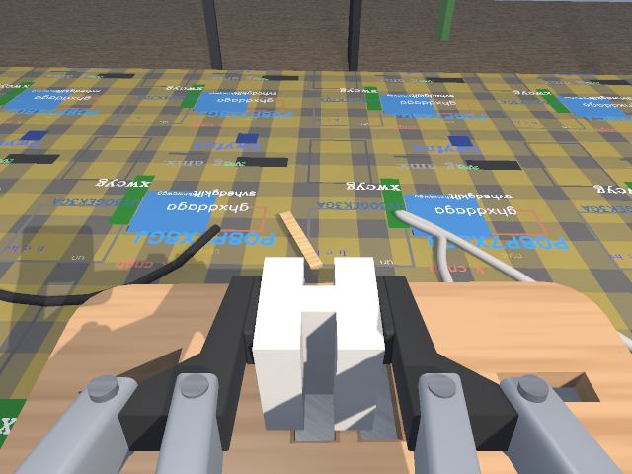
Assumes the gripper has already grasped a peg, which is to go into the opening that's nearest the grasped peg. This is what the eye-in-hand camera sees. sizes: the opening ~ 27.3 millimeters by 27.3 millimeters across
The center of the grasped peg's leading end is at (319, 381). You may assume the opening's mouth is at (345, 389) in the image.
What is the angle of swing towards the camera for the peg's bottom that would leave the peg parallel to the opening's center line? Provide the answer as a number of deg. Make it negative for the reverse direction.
+2

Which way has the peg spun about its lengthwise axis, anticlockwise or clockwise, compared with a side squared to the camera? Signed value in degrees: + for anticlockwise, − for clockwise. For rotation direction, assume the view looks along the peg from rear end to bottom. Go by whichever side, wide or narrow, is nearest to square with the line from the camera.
0

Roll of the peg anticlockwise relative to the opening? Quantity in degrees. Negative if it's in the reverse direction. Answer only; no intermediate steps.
-1

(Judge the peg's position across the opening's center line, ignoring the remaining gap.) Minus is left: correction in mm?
7 mm

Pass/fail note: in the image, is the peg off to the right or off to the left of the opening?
Off to the left
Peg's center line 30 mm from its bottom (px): (318, 309)
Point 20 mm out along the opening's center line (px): (349, 344)
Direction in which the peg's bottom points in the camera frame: [0.00, 0.76, 0.65]
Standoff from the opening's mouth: 3 mm
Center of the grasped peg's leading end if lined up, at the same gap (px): (345, 383)
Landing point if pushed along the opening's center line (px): (319, 388)
